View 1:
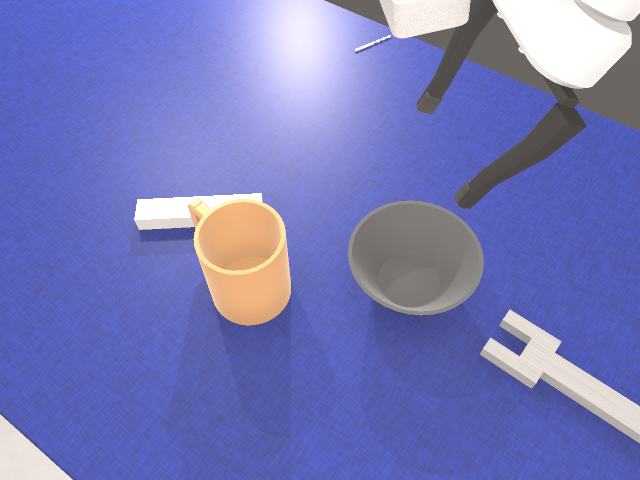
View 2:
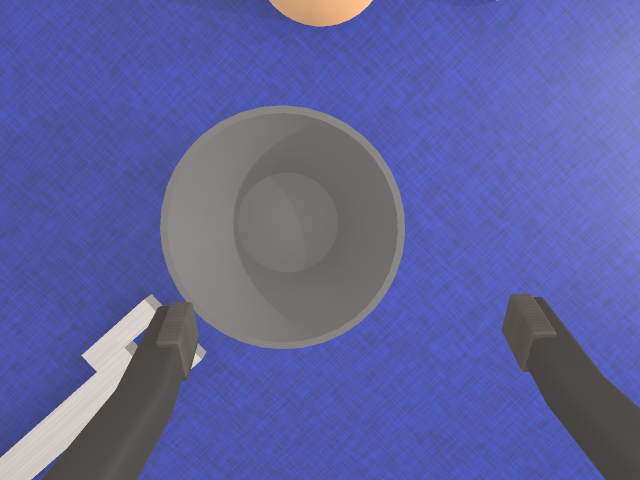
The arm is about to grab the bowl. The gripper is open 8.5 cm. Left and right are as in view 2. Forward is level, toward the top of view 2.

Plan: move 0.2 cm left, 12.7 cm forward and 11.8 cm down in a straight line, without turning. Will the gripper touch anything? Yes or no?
No
